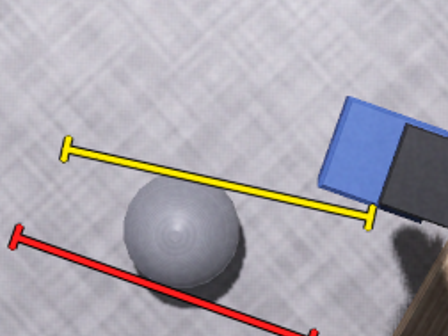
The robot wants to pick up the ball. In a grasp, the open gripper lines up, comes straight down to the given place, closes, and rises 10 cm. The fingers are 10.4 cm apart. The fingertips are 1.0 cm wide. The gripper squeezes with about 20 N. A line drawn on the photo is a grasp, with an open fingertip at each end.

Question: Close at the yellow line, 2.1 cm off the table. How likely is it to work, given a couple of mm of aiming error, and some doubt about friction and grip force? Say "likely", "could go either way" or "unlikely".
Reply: unlikely
